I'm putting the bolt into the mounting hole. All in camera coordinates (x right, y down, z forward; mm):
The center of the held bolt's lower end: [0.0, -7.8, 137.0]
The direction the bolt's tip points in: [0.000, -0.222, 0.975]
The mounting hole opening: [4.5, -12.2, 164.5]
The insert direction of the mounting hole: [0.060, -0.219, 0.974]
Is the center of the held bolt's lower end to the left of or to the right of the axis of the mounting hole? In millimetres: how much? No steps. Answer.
left, 2.8 mm

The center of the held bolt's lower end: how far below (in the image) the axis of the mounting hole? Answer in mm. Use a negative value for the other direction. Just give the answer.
-1.7

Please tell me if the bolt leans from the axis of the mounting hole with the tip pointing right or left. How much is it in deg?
left, 3°
